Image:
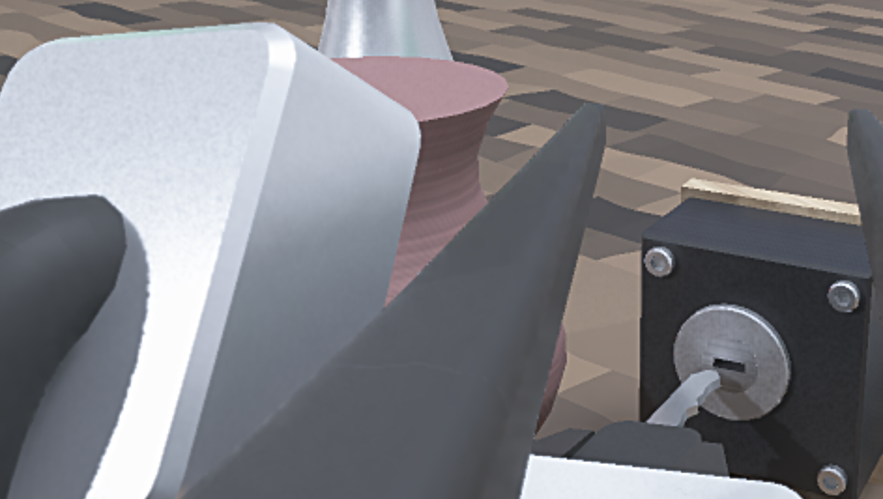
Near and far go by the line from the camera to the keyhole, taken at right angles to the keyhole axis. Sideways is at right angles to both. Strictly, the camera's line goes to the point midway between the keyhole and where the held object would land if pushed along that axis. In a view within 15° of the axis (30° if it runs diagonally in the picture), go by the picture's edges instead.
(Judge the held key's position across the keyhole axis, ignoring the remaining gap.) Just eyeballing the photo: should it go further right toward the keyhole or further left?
It should go further right.
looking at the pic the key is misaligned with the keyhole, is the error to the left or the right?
to the left
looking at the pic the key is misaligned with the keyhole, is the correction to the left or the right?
to the right
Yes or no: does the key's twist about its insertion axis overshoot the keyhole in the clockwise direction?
No
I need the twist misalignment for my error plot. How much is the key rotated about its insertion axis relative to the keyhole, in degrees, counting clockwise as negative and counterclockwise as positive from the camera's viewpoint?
8°
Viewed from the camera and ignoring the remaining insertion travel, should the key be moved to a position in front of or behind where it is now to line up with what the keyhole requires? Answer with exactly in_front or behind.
in_front
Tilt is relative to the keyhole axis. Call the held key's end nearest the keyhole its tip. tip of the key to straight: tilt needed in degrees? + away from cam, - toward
+3°
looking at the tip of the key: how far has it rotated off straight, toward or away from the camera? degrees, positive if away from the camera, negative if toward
-3°
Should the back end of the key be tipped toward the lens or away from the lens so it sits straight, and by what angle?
Toward the lens, 3°
